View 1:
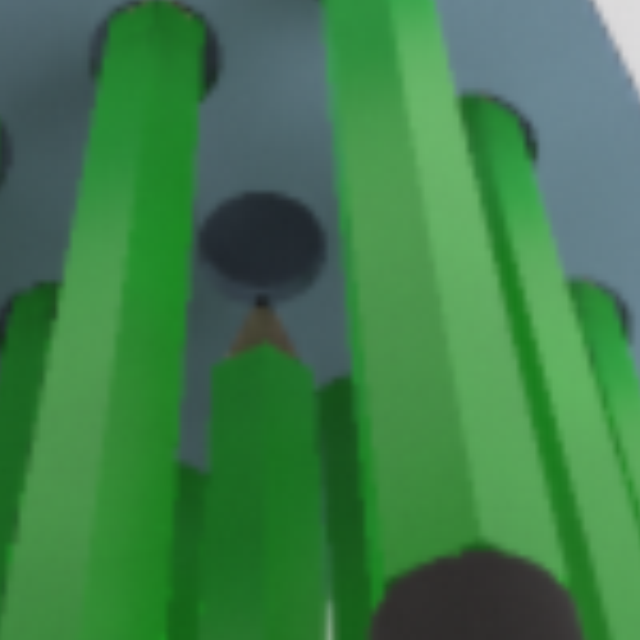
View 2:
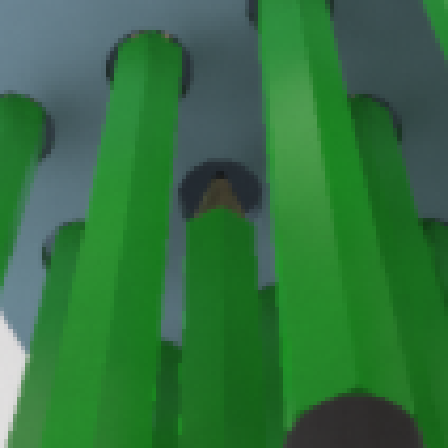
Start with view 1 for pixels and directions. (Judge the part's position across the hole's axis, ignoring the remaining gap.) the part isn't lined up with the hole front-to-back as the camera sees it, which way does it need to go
forward, toward the camera
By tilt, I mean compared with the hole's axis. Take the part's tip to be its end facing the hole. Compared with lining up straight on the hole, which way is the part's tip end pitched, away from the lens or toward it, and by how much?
Away from the lens, 2°
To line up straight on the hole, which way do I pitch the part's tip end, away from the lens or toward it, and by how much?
Toward the lens, 2°
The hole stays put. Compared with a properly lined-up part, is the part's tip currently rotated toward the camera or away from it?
The tip is rotated 2° away from the camera.
